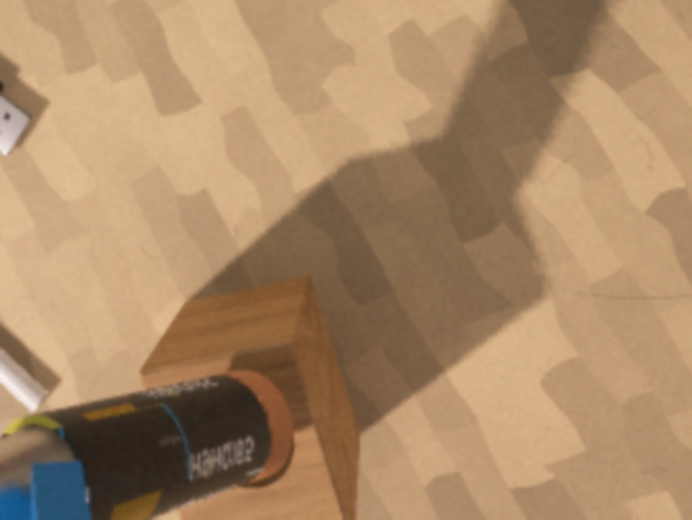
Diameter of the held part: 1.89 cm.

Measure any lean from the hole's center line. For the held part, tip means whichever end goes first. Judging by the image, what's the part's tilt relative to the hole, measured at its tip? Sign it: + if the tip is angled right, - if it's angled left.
24°
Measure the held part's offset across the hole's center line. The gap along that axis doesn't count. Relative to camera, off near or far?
Near
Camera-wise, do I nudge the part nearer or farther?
farther
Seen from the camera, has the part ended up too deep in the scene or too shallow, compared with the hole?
Too shallow
